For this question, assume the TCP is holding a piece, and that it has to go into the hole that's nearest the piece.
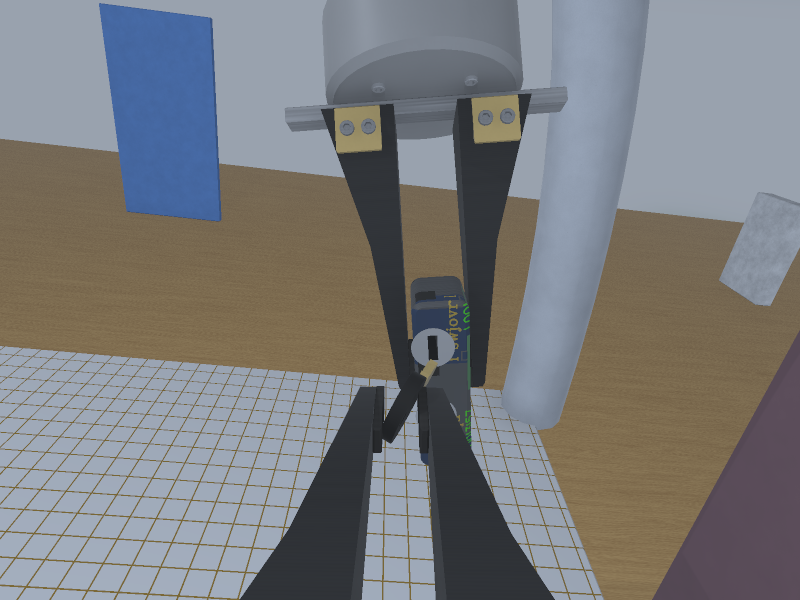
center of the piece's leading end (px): (431,367)
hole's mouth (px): (432,347)
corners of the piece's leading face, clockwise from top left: (429,362), (436,366), (433,372), (426,368)
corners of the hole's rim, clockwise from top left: (427,335), (437,335), (438,359), (428,360)
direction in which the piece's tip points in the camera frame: [0.29, -0.20, 0.94]
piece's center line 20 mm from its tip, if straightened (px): (435,402)
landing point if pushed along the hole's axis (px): (430,358)
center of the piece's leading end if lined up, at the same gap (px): (434,357)
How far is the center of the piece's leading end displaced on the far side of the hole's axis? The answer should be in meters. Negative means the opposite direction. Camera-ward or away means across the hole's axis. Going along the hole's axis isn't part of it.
0.0039
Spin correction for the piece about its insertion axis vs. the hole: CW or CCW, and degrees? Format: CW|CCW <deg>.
CCW 27
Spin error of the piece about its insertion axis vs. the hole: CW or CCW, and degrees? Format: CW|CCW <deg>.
CW 27
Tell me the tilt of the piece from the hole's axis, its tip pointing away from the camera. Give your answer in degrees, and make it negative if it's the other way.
13
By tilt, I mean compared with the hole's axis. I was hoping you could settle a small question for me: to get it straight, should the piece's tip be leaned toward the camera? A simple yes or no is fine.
Yes
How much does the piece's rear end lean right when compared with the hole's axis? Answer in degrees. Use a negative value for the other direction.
-15
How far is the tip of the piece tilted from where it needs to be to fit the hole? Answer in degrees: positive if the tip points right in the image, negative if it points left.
+15°
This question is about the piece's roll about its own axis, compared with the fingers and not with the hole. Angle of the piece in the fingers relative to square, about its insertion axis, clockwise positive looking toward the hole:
+24°
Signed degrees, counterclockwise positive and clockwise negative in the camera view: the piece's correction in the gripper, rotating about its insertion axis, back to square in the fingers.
24°
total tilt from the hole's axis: 19 degrees
